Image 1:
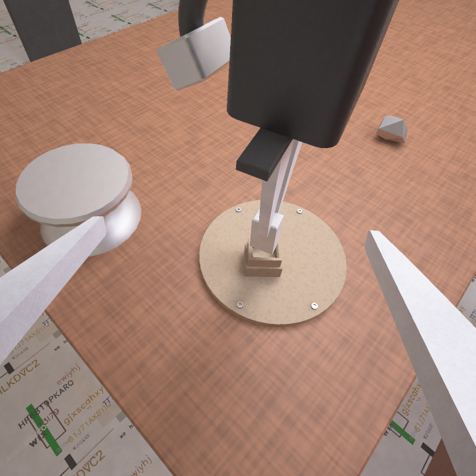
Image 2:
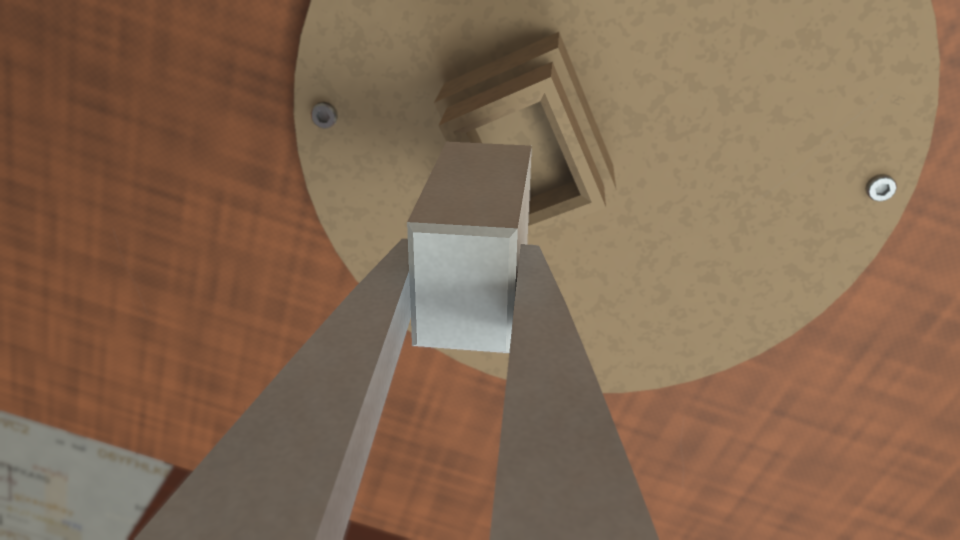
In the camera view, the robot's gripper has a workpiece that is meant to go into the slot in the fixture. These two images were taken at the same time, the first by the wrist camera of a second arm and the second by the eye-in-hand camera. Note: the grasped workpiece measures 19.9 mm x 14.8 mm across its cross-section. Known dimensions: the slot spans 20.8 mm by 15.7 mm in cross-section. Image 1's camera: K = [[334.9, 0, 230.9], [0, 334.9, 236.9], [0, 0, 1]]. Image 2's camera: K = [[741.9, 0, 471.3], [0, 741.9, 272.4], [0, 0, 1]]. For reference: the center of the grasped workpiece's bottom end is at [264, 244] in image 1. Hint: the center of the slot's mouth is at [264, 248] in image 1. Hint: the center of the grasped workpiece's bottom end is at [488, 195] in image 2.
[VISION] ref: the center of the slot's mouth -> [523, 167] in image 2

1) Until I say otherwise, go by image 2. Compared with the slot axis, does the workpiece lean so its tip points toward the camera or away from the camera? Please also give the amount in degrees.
Away, 1°
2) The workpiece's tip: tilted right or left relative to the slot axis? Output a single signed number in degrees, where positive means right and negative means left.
1
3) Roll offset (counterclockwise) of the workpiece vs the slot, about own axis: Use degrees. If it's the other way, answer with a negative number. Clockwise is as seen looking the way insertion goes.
-26
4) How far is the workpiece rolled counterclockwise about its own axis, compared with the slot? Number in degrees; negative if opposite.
-26
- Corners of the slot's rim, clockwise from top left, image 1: [252, 241], [275, 241], [277, 256], [253, 256]
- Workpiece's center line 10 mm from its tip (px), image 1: [265, 237]
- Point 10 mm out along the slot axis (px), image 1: [266, 242]
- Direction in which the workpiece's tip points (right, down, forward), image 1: [-0.01, 0.59, 0.81]
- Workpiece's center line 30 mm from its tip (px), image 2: [466, 274]
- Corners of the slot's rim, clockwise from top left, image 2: [464, 135], [539, 103], [581, 198], [508, 225]
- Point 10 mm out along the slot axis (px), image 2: [520, 188]
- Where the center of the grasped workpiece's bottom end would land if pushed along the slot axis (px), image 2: [495, 165]
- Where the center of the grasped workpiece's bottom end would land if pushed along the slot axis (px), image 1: [262, 253]
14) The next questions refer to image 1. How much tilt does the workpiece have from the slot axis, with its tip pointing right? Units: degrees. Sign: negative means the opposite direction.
2
